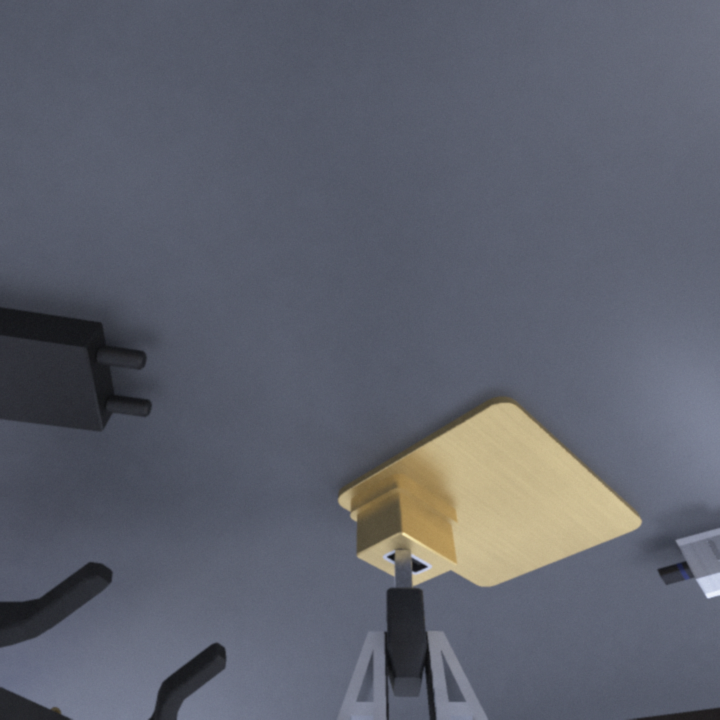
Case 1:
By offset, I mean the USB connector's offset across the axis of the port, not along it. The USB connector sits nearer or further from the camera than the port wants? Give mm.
Nearer, 1.7 mm.

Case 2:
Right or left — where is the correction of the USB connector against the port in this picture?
Right

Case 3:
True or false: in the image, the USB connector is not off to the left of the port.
False

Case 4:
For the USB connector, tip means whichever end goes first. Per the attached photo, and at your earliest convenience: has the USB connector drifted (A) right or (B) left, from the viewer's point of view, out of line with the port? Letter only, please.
B

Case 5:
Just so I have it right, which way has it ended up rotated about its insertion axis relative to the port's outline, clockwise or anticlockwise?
Clockwise

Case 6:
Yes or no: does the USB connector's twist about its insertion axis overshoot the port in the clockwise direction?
Yes

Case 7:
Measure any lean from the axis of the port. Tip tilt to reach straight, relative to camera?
2° toward the camera.

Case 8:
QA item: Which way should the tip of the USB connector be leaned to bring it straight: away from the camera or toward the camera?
The tip should be leaned 2° toward the camera.

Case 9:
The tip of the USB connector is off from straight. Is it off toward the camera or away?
away
